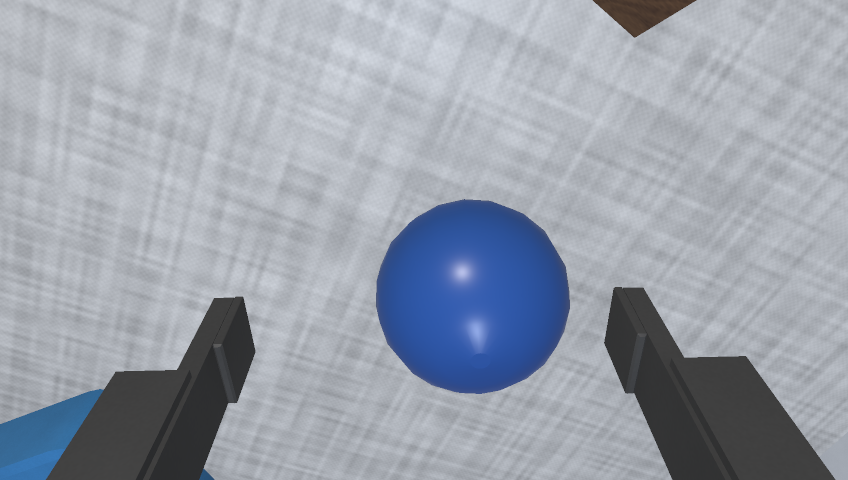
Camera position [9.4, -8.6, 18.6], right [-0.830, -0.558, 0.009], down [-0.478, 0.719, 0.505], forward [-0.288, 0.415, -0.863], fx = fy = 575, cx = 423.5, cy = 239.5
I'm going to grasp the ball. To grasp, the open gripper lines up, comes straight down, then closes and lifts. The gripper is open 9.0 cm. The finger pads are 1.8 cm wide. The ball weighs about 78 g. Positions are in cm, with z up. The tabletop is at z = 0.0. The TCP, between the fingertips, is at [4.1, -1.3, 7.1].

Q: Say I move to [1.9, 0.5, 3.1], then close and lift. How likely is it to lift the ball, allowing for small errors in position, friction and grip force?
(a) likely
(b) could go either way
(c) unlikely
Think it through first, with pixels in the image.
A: Open fingertips: [318, 314] and [586, 307]
Their height above the table: 3.1 cm
Way in: clear.
The fingers overlap it by 3.1 cm from their tips.
Width at the pads: 6.2 cm
Once gripped, the pads press on it about 5° from head-on.
Weight: about 78 g
Center of mass: [471, 295], 0.6 cm horizontally from the middle of where it's gripped
The pads can hold that.
Answer: a
